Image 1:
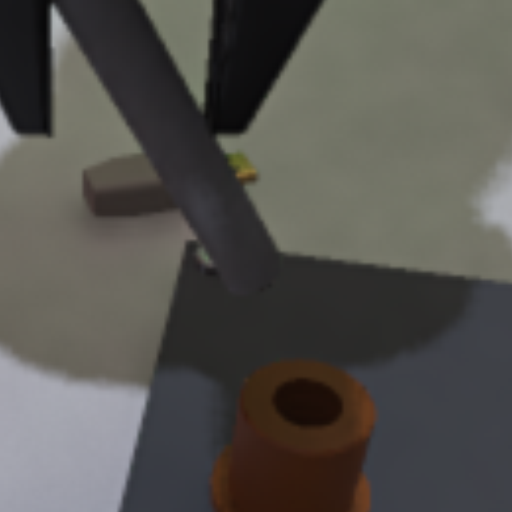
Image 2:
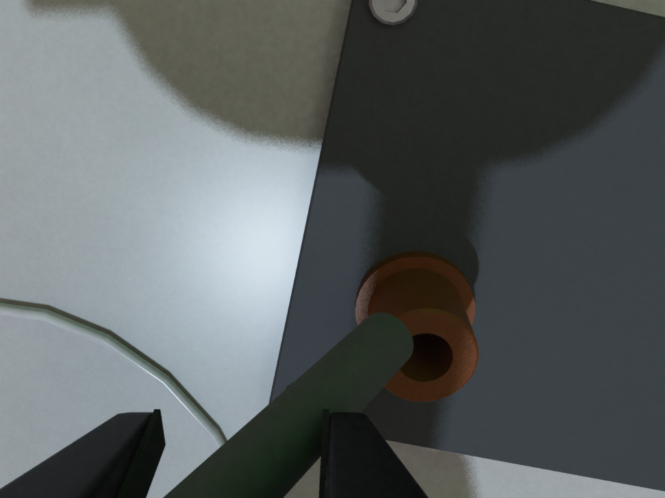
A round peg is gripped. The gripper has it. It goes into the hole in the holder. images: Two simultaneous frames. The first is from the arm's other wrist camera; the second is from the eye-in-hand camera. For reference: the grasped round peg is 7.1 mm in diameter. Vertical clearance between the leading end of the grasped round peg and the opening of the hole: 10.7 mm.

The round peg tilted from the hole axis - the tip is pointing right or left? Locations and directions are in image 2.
right

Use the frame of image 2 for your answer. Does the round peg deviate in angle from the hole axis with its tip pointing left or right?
right

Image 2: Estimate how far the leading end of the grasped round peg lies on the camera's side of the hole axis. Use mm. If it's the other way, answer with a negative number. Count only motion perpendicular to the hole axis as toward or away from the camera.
10.4

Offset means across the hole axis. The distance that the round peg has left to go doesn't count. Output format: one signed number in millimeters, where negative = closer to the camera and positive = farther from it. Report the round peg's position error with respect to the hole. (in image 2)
-10.4

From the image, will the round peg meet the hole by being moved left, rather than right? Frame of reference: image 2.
No

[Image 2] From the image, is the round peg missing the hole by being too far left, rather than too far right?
Yes
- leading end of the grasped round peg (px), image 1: (257, 276)
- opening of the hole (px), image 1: (307, 402)
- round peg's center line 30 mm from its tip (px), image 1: (135, 68)
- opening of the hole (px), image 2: (424, 357)
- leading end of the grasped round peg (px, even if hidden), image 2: (389, 335)
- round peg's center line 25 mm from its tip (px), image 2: (270, 453)
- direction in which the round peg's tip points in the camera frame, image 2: [0.51, -0.34, 0.79]
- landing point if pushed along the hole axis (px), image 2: (385, 297)
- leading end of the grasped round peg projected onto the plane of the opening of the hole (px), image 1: (247, 346)
